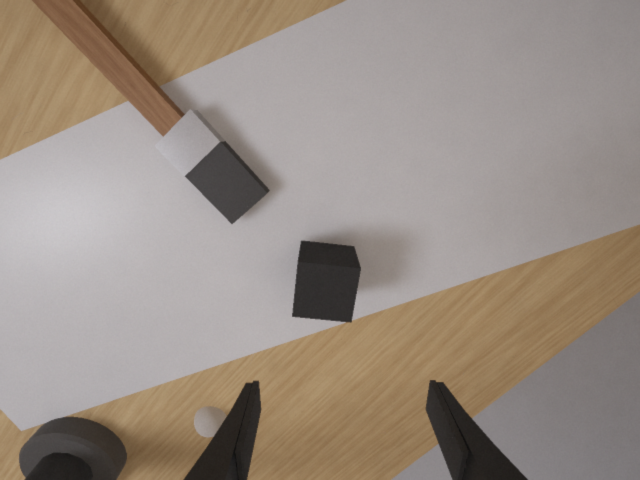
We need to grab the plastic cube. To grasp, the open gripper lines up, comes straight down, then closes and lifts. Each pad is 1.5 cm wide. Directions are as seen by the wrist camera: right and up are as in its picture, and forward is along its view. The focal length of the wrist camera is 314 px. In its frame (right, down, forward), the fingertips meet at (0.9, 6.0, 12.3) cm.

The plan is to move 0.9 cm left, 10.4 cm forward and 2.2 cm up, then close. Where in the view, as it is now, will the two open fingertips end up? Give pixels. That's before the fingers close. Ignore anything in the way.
(275, 293) and (365, 293)

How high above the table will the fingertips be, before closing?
2.8 cm

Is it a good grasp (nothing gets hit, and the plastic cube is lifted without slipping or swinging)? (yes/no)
yes
